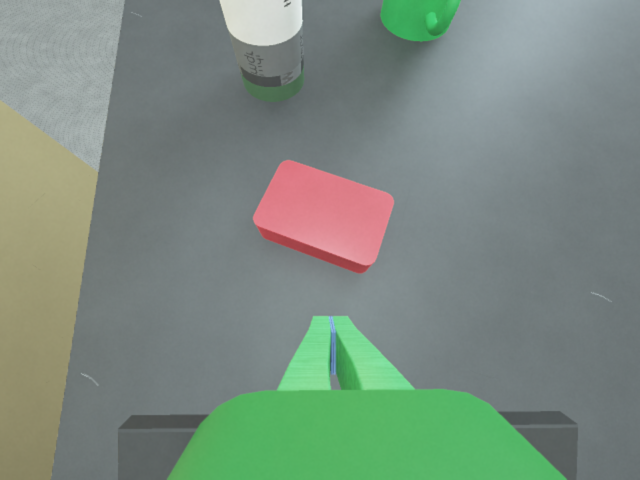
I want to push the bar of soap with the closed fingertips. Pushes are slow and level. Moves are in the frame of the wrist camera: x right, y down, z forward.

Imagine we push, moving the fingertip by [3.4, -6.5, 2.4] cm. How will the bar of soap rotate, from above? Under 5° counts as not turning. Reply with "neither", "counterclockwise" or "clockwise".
counterclockwise

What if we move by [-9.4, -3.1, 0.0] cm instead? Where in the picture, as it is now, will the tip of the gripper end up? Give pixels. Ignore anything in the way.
[173, 283]
